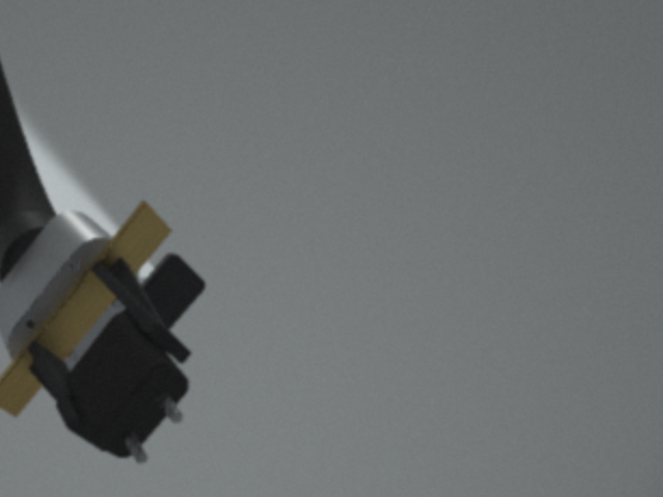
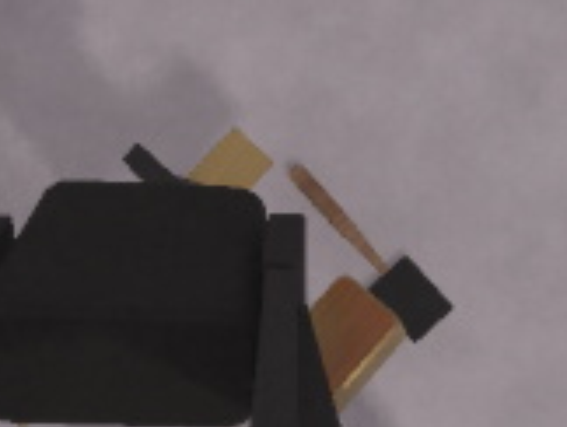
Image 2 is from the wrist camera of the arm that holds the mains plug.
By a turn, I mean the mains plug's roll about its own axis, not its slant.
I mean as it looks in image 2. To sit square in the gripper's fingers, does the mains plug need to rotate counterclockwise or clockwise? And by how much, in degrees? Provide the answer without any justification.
4° counterclockwise

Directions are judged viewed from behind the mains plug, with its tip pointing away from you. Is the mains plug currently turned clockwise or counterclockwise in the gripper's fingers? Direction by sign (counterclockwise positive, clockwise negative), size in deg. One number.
-4
